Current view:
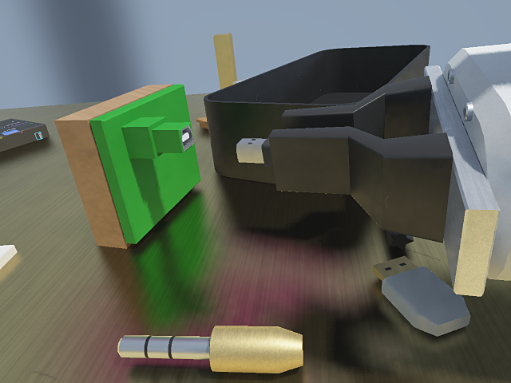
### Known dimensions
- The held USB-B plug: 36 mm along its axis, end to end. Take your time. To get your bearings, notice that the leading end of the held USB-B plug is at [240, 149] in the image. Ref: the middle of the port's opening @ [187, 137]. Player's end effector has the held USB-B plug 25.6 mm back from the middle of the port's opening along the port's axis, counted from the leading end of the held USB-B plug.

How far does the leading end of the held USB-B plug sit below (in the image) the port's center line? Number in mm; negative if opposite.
+5

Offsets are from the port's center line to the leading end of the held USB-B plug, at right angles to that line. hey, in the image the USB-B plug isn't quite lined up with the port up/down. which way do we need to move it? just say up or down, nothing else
up

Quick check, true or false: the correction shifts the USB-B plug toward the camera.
False

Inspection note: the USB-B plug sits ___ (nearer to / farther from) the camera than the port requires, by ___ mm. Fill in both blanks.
Nearer to, 2 mm

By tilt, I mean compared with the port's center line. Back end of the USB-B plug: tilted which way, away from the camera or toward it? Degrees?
Toward the camera, 7°

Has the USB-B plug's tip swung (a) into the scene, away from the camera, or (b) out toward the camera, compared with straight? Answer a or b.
a

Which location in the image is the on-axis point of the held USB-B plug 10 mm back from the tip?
[263, 150]

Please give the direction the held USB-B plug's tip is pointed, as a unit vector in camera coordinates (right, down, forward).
[-0.90, -0.08, 0.44]

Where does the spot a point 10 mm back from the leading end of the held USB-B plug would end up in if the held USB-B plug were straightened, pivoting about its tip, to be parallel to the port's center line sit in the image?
[264, 149]

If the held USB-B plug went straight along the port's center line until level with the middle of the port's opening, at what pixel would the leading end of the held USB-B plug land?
[184, 148]
